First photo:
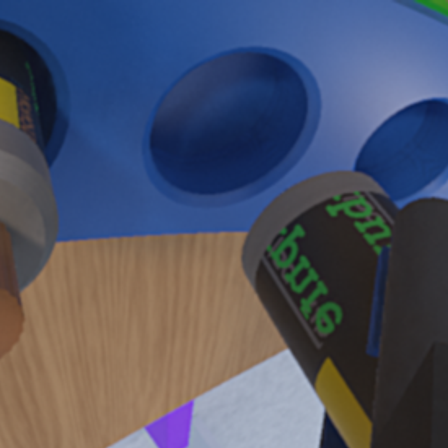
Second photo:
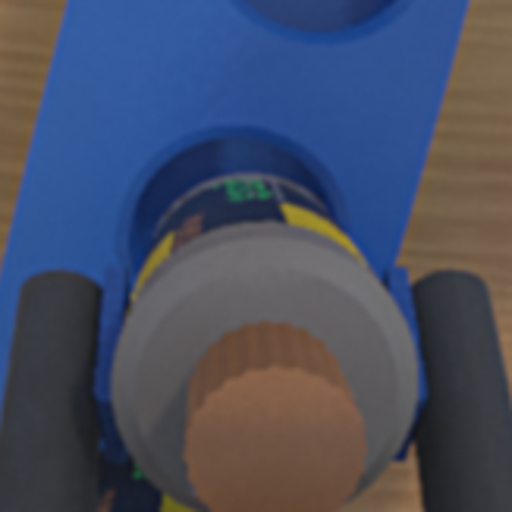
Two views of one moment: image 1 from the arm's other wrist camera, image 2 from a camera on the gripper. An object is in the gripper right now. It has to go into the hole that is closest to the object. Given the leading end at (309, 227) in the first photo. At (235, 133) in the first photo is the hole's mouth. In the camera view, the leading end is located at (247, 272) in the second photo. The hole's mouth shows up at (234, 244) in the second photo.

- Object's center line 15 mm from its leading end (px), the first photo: (357, 293)
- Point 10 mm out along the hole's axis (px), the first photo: (256, 161)
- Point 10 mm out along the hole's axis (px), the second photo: (236, 257)
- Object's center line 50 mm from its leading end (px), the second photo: (269, 407)
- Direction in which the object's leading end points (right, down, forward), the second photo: [-0.01, -0.12, 0.99]
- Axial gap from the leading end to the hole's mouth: 28.2 mm
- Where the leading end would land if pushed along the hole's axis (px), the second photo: (240, 233)
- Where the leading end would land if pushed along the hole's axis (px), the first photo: (242, 136)

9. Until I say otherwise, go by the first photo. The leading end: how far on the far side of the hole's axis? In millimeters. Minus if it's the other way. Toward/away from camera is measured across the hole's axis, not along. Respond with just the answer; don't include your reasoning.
1.7

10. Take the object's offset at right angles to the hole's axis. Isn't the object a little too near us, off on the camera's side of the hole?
No

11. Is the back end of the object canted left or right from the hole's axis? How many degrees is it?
0 degrees

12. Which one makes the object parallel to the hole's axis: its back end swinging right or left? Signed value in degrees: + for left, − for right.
0
